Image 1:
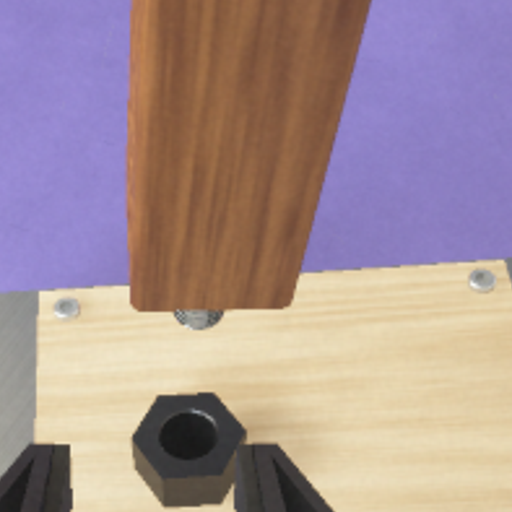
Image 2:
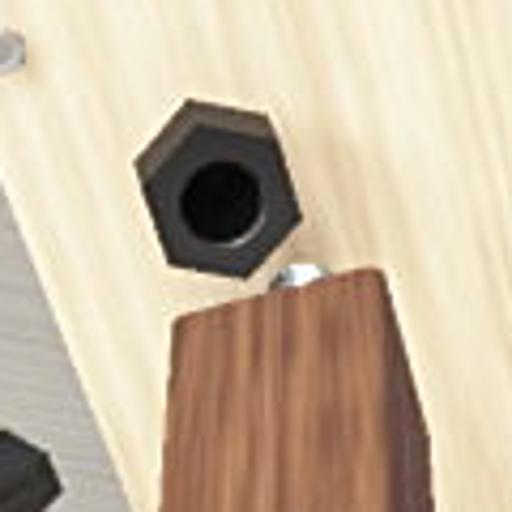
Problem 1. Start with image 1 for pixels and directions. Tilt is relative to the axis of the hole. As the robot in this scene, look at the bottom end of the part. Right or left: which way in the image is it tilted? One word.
left

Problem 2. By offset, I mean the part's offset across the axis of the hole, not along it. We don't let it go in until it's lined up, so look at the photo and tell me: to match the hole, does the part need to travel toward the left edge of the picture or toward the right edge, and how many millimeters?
Toward the left edge, 2.2 mm

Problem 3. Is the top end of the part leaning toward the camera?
Yes

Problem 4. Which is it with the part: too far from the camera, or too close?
Too far from the camera, 4.7 mm.

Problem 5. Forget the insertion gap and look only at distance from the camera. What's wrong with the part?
Too far from the camera.
